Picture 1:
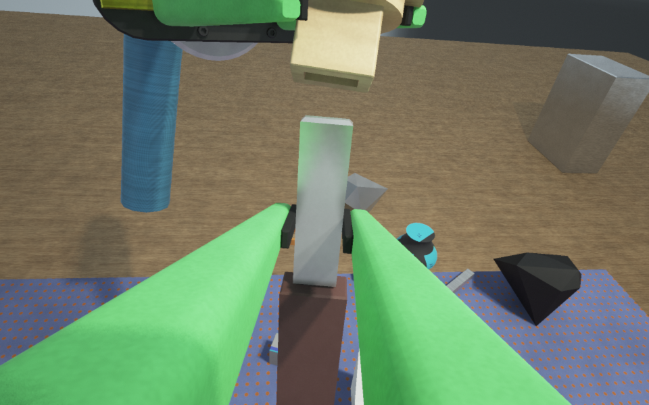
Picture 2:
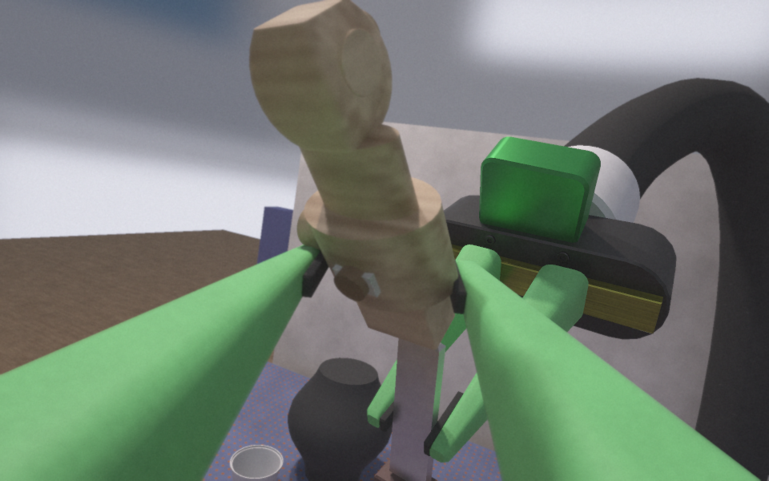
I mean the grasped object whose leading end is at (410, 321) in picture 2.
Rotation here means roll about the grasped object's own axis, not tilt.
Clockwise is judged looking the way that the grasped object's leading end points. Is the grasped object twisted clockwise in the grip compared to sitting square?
yes
